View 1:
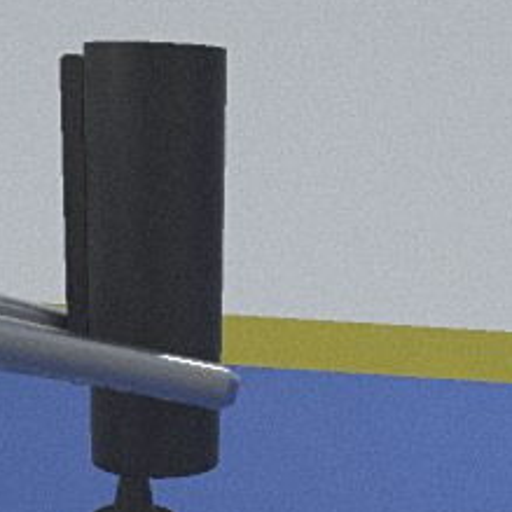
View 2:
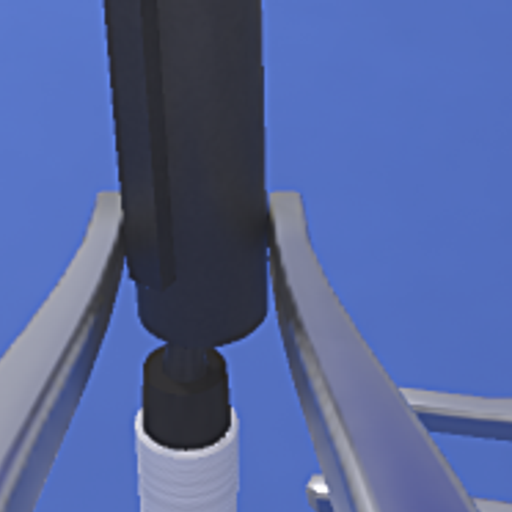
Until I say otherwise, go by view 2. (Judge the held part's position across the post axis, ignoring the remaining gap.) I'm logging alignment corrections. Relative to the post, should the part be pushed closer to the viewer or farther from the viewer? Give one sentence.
It should be pushed closer to the viewer.

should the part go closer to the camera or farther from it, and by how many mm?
closer to the camera, 1.9 mm

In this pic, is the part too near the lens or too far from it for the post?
Too far

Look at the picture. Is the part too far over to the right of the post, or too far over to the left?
right

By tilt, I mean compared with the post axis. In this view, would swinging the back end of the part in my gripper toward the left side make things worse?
Yes

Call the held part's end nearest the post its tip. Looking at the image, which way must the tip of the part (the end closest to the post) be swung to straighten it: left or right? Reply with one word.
left
